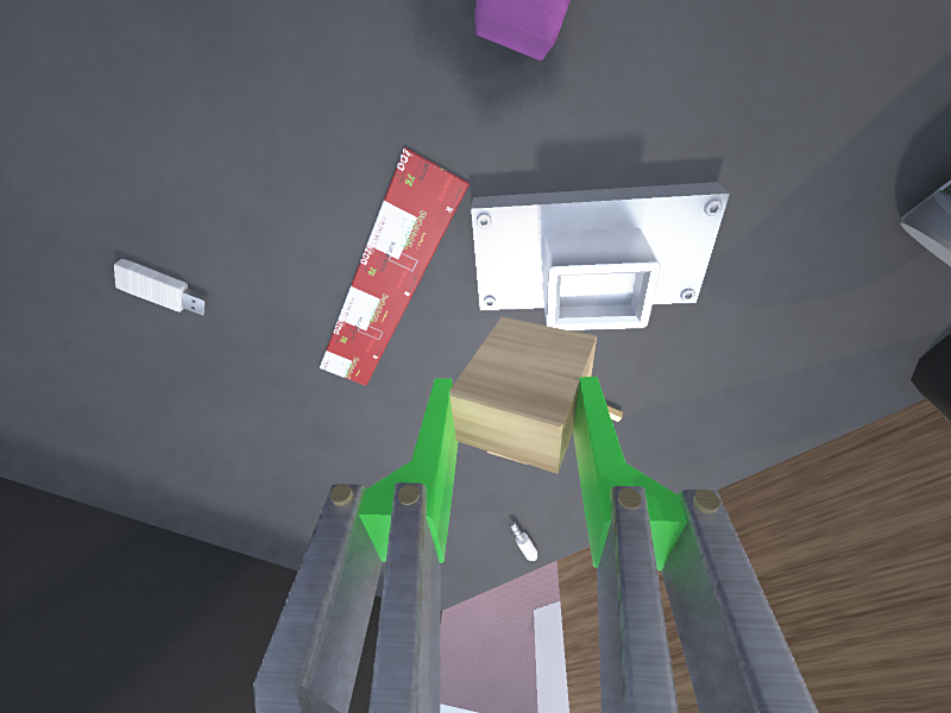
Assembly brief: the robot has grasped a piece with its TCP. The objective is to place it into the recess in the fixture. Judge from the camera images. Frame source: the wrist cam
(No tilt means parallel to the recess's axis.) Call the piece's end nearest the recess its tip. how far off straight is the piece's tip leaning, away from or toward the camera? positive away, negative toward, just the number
+7.1°

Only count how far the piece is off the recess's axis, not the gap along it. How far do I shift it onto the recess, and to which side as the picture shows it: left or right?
23.1 mm to the right

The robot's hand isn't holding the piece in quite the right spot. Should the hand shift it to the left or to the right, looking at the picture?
It should shift it to the right.

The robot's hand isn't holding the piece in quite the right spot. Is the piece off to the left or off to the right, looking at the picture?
It's off to the left.

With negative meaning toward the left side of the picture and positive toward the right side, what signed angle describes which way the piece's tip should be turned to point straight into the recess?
-19.9°

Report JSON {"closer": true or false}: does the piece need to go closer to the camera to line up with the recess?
{"closer": false}

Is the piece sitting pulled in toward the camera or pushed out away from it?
Pulled in toward the camera, 13.8 mm.

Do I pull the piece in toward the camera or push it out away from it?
Push it out away from the camera, 13.8 mm.
